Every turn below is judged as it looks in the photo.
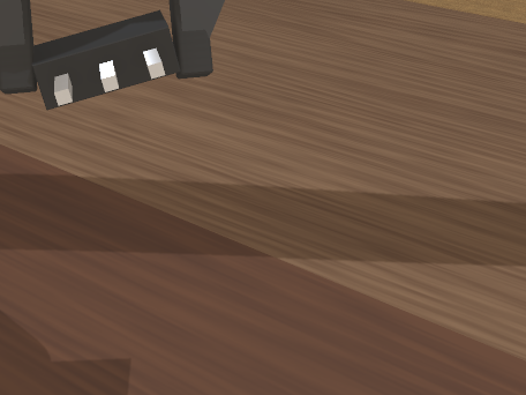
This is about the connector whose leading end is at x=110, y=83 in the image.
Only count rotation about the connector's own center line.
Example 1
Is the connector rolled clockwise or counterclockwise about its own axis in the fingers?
Counterclockwise
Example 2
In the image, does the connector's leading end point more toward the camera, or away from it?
Toward
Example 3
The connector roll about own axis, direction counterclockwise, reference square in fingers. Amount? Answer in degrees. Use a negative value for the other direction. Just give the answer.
12
